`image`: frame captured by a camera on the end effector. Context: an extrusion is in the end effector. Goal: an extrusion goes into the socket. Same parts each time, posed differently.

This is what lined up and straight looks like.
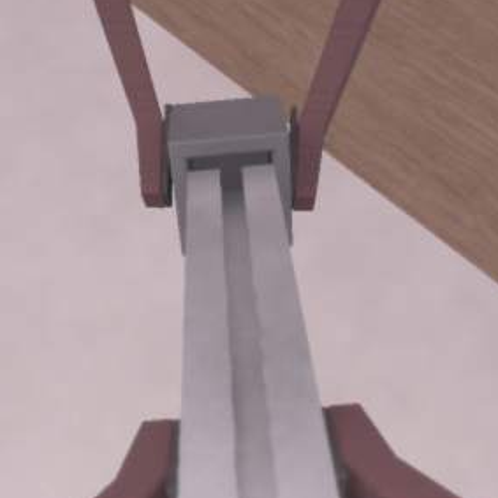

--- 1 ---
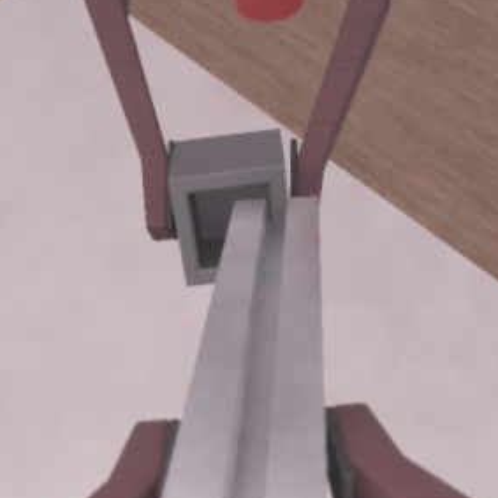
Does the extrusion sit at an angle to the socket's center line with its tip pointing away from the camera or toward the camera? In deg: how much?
3° away
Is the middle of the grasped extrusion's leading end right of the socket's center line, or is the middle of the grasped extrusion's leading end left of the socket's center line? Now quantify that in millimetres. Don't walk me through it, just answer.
11.2 mm right
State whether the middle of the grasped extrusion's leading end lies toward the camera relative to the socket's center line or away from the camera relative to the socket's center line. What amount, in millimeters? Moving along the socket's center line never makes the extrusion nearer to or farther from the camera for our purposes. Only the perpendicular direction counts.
0.0 mm
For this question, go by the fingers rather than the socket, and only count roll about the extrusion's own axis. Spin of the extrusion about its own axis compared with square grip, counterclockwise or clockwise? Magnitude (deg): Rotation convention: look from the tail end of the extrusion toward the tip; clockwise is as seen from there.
0°
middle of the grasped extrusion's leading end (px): (278,239)
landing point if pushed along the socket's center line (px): (277,226)

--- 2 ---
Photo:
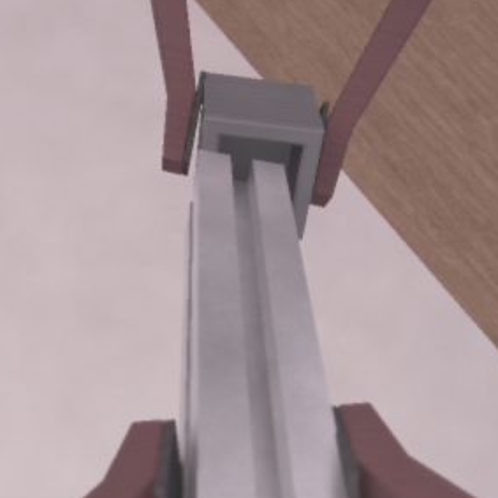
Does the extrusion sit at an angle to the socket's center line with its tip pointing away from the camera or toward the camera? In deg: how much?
2° away
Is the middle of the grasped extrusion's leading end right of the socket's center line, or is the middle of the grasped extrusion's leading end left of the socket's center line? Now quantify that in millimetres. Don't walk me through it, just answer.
5.8 mm left
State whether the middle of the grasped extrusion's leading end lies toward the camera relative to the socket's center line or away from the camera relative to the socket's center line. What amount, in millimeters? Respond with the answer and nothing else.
1.5 mm toward
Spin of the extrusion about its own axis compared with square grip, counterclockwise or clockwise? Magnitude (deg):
16° clockwise
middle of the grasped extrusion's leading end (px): (233,198)
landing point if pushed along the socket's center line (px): (232,178)

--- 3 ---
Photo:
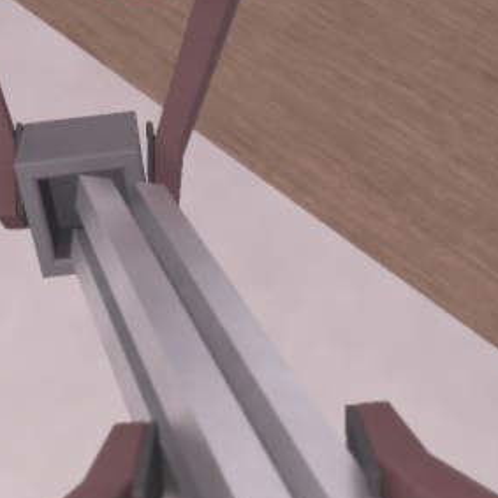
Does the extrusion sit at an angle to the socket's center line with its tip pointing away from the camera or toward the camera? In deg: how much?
2° away
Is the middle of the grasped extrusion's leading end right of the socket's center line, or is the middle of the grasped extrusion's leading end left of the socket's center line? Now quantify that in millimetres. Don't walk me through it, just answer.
6.7 mm right
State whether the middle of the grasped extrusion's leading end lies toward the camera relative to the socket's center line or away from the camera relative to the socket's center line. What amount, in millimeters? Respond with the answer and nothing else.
1.6 mm toward
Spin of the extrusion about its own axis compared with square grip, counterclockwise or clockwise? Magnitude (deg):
18° clockwise
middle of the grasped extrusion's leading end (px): (116,222)
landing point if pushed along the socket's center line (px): (116,213)

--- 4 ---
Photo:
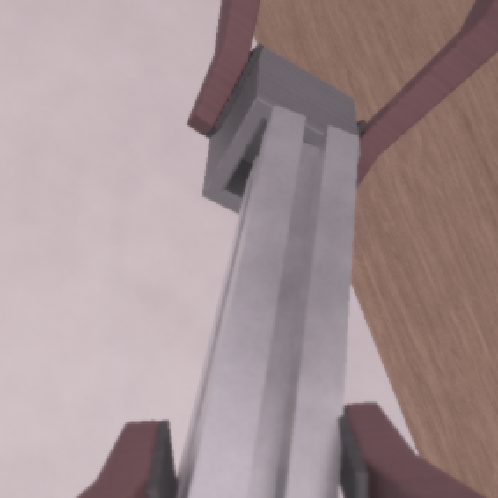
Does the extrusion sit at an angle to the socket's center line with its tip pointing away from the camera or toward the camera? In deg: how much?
1° away
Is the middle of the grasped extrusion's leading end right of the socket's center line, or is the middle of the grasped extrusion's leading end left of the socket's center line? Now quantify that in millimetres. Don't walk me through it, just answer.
5.1 mm right
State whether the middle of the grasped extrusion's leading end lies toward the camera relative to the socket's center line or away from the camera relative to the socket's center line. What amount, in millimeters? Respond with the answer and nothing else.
9.7 mm toward
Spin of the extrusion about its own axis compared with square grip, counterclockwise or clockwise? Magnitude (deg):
22° clockwise
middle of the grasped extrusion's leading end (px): (301,160)
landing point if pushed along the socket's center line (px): (300,138)

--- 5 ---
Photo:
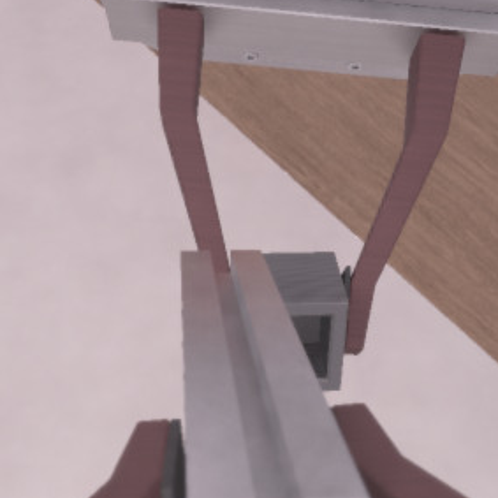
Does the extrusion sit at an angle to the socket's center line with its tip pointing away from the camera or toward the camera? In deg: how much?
13° away
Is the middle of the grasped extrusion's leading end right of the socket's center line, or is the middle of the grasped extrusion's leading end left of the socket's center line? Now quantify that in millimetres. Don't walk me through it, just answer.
17.3 mm left
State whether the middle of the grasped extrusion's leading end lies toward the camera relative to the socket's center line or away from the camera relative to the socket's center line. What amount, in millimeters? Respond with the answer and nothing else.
23.7 mm toward
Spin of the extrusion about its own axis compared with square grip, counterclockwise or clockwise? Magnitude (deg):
5° clockwise
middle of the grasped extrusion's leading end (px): (220,289)
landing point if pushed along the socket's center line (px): (220,280)

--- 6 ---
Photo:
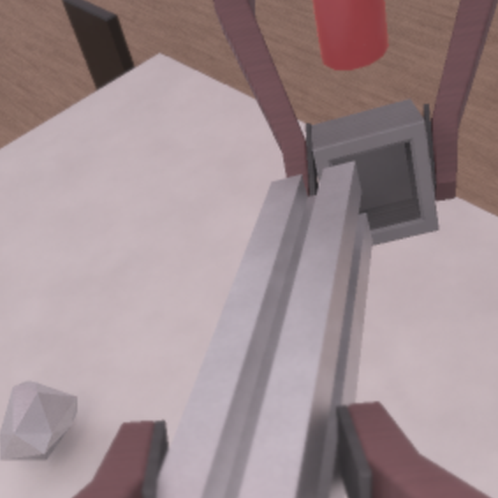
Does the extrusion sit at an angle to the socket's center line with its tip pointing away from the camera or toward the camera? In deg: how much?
4° toward
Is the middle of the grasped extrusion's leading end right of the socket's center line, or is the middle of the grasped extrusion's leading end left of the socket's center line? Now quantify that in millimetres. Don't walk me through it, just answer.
14.2 mm left
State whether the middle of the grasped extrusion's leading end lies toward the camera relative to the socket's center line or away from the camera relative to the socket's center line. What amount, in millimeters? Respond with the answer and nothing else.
5.6 mm toward
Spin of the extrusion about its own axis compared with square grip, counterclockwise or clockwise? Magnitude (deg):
13° counterclockwise
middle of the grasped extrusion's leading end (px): (322,211)
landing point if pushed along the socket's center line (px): (320,184)

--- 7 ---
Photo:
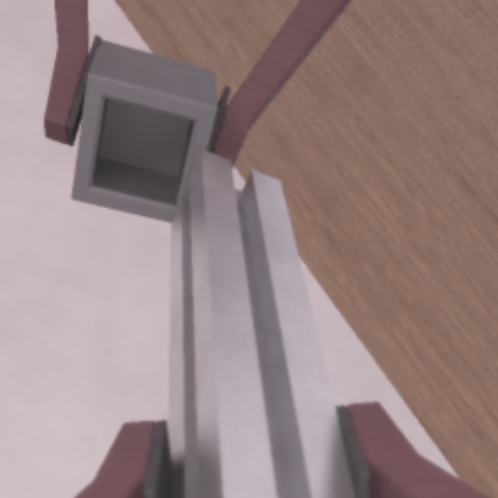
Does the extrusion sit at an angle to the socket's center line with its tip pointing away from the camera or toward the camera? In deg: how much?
1° toward
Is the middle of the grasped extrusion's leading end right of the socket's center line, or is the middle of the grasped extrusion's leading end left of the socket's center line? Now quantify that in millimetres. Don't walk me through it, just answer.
19.8 mm right
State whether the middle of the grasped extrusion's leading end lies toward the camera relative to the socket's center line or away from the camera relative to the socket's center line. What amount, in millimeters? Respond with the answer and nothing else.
9.9 mm away
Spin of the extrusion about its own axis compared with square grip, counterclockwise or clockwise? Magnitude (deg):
28° clockwise
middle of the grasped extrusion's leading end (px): (224,203)
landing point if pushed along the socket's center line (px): (224,202)
